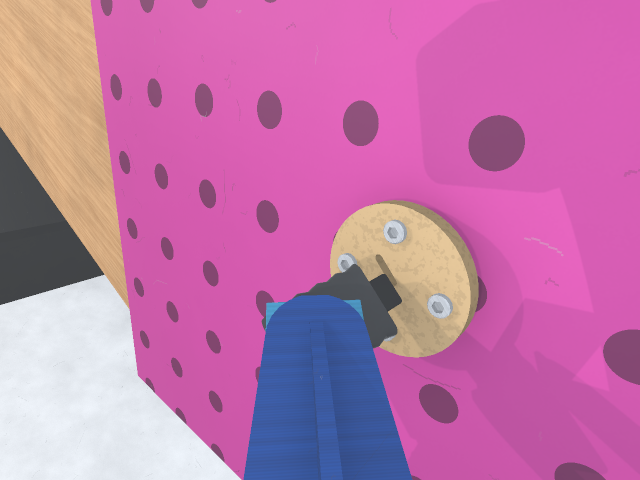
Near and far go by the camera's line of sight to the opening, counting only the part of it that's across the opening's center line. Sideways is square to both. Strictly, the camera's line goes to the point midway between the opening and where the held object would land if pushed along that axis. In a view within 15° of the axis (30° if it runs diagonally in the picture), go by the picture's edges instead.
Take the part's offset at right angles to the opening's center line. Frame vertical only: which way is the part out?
Toward the bottom

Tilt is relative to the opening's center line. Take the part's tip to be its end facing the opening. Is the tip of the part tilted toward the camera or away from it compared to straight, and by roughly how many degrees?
Toward the camera, 18°

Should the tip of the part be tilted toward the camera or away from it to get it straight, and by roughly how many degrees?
Away from the camera, 18°

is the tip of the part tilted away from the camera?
no

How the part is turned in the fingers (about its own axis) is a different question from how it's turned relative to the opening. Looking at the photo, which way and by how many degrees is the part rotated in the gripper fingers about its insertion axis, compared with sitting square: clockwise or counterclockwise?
clockwise, 26°
